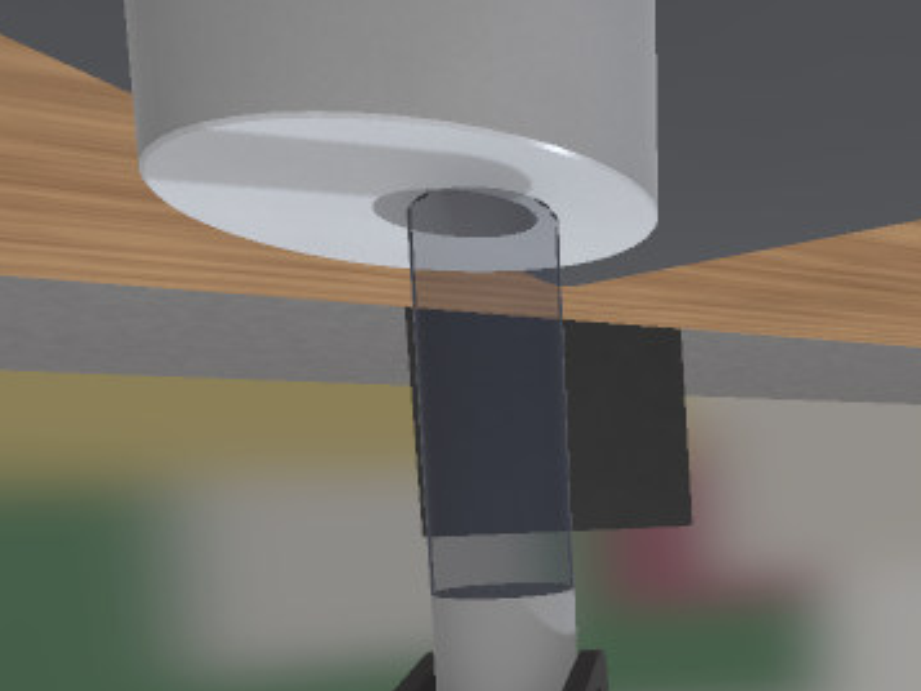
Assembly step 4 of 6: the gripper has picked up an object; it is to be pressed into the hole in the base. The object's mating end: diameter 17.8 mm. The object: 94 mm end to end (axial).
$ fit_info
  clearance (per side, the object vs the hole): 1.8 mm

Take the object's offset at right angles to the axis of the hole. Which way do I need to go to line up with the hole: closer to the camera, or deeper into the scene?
Deeper into the scene.
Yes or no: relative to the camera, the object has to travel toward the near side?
No
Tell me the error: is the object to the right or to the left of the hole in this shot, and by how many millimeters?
To the right, 3.3 millimeters
